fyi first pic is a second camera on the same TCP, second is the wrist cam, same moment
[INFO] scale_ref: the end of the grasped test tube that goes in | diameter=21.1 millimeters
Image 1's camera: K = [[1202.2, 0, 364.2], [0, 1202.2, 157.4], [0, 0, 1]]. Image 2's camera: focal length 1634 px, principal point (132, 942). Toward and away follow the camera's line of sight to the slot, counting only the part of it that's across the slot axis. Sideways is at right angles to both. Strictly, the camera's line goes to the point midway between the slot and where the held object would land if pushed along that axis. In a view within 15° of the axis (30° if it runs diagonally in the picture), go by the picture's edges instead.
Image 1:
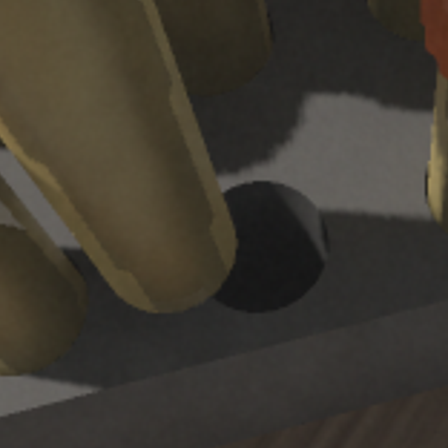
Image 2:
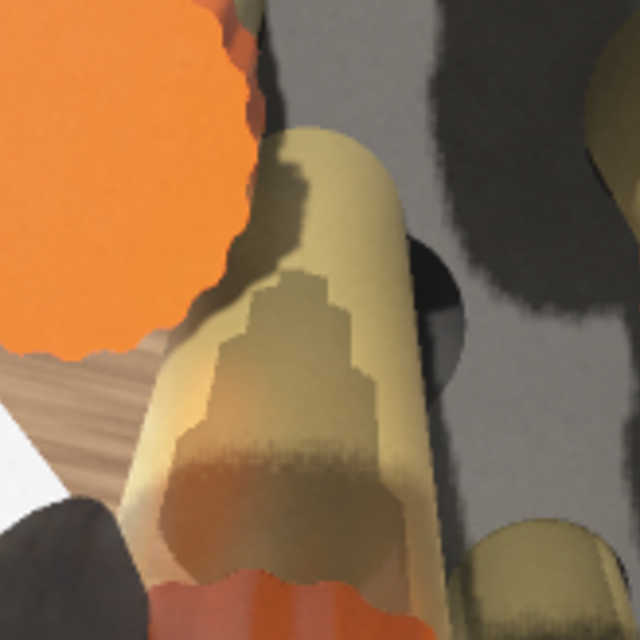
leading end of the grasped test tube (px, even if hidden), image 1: (169, 248)
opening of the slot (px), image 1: (259, 245)
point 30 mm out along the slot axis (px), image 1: (237, 175)
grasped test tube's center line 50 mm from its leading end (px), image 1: (97, 113)
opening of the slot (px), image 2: (363, 334)
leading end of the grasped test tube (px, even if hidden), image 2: (302, 237)
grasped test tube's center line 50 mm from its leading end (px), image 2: (288, 397)
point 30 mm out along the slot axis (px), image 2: (365, 428)
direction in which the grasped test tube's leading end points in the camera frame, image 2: [0.10, -0.60, 0.80]
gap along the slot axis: 6.1 mm
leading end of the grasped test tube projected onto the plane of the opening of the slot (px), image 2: (303, 222)
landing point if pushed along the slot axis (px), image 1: (175, 260)

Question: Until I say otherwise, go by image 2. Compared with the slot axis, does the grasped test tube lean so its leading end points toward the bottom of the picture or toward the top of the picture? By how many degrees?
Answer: 0°

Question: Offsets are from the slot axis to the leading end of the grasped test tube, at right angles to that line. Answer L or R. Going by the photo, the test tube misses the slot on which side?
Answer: L

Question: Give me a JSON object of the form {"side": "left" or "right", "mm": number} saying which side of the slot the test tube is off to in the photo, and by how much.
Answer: {"side": "left", "mm": 7.3}
